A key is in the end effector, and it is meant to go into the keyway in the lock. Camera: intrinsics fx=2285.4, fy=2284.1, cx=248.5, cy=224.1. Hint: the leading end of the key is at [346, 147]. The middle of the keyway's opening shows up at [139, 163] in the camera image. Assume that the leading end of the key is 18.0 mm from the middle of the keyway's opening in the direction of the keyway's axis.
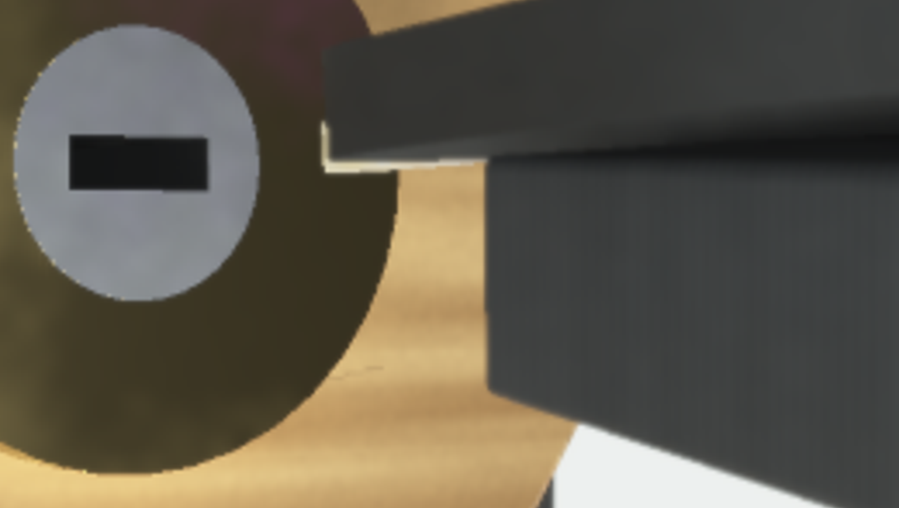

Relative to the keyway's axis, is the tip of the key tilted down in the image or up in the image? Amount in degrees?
2° down
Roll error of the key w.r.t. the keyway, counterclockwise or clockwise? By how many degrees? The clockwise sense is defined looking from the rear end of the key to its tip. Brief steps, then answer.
Across its tip, its midline runs from [344, 122] to [347, 172]
Matched to the keyway, that would run from [345, 122] to [346, 172]
So it's rolled about 2° counterclockwise
So: 2° counterclockwise
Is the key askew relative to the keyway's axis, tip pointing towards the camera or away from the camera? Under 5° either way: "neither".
away
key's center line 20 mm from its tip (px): [626, 106]
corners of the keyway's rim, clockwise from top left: [68, 134], [208, 137], [208, 191], [68, 190]
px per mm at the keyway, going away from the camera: 19.4
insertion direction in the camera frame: [-0.50, 0.01, 0.87]
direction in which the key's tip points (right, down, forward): [-0.39, 0.03, 0.92]
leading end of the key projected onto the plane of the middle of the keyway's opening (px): [134, 163]
